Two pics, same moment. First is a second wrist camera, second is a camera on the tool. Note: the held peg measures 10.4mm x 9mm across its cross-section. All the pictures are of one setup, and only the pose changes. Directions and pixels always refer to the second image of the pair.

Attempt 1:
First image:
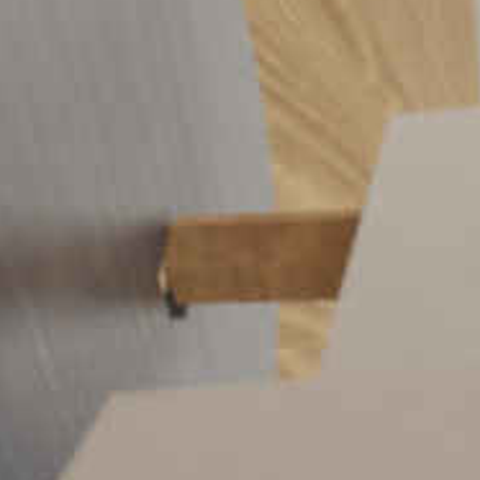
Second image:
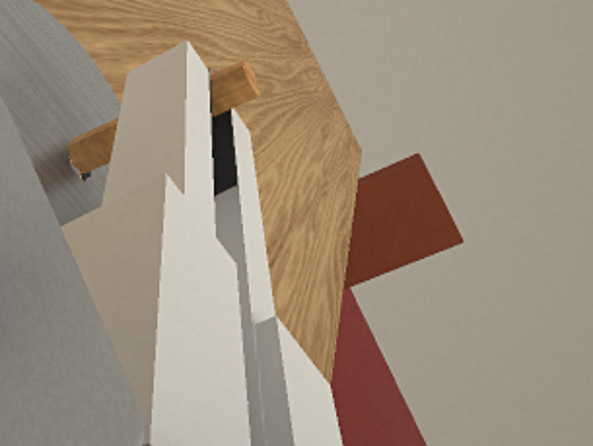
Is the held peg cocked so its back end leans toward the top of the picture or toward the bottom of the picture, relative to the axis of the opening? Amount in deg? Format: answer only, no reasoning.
Down, 2.2°
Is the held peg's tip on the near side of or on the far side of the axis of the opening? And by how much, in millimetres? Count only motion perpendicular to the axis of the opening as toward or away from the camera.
Near side, 0.4 mm
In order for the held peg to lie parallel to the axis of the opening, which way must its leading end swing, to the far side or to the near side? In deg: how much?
Near side, 0.4°
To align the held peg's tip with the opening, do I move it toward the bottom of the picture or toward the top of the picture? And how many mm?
Down, 1.9 mm
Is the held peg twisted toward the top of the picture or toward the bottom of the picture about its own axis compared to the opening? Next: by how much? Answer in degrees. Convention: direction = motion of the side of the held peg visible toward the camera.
Down, 13.8°
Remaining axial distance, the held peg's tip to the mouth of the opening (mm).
0.3 mm

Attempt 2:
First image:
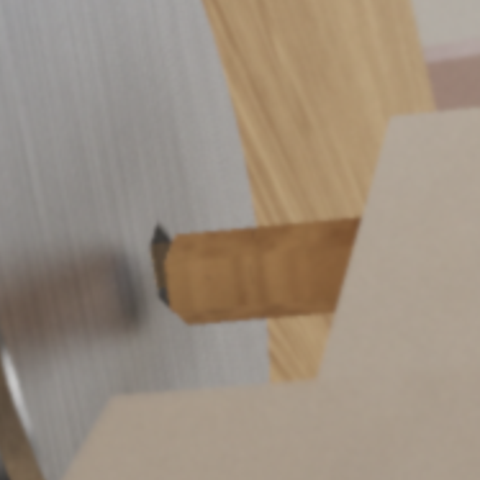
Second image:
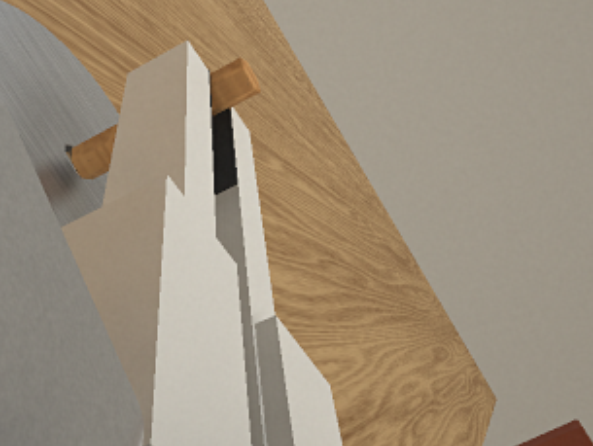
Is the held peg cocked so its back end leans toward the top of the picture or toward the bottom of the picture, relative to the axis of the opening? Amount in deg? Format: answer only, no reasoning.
Down, 4.0°
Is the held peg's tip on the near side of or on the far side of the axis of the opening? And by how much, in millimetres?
Near side, 5.0 mm
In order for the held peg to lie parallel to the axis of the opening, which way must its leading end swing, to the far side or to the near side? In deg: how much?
Near side, 1.9°
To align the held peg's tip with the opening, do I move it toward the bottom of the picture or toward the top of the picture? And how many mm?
Up, 1.8 mm
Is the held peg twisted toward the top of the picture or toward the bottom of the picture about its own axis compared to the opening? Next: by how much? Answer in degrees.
Down, 2.9°
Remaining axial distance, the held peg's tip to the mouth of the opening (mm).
2.7 mm

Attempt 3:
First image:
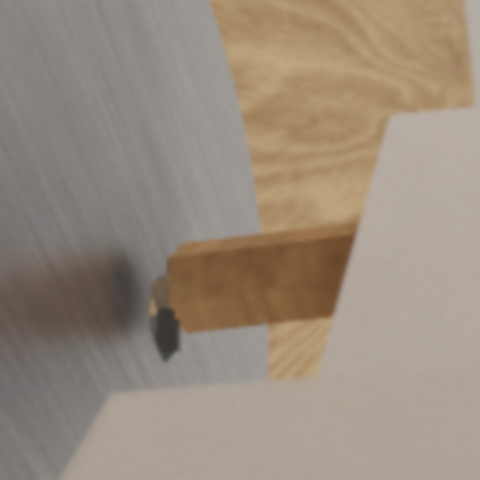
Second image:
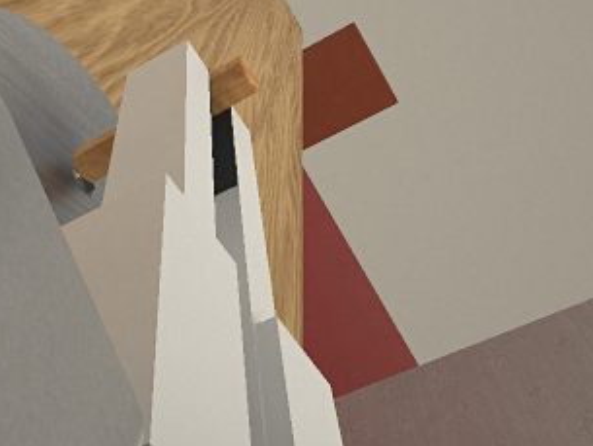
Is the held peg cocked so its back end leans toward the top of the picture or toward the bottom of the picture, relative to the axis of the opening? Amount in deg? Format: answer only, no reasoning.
Up, 0.9°
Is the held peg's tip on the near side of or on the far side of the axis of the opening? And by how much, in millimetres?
Near side, 2.9 mm
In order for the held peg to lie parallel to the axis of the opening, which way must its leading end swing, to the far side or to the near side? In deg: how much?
Near side, 0.6°
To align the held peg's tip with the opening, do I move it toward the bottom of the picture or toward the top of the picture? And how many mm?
Down, 3.2 mm
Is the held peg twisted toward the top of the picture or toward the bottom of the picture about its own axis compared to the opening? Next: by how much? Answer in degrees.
Down, 5.7°
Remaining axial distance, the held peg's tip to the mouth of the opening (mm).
3.0 mm
